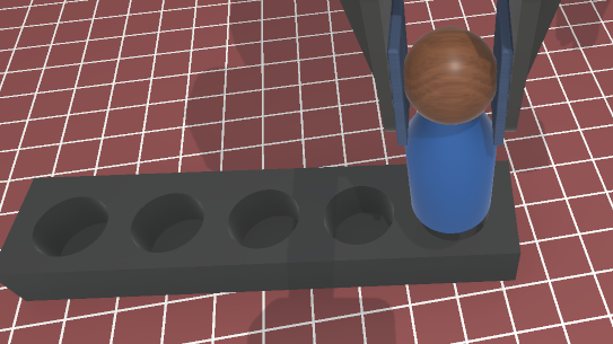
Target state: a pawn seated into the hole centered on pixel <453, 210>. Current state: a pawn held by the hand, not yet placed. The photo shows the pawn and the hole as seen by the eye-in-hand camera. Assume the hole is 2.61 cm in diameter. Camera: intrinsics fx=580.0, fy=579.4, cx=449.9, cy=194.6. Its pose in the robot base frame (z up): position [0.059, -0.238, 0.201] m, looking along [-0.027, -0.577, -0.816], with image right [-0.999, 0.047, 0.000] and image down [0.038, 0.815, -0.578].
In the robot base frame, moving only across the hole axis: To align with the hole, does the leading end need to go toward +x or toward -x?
-x

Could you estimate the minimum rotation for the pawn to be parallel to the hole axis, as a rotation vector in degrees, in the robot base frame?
[4, 0, 0]

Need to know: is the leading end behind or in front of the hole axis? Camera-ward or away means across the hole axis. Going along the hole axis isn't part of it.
in front

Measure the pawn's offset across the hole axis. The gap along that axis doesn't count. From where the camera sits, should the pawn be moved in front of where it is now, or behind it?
behind

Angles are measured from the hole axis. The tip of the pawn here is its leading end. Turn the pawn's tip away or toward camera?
toward

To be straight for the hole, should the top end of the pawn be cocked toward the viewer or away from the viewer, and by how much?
Away from the viewer, 4°

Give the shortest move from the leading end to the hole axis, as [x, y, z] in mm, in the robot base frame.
[-1.7, -15.7, 0.0]

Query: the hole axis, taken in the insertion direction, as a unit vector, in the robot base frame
[0.00, 0.00, -1.00]

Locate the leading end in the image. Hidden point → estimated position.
[451, 198]

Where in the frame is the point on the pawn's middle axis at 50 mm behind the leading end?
[450, 92]

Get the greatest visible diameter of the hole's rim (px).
70 px

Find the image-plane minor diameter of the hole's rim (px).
58 px

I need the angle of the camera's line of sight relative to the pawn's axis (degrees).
31 deg

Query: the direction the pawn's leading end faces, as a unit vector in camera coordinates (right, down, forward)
[0.00, 0.52, 0.85]

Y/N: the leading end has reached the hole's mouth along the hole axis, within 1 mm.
no

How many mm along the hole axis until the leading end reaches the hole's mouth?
30.2 mm

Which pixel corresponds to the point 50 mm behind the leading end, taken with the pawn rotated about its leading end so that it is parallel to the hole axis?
[451, 82]

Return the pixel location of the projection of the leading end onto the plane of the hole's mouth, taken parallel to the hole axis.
[450, 247]

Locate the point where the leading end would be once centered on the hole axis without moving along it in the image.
[453, 160]
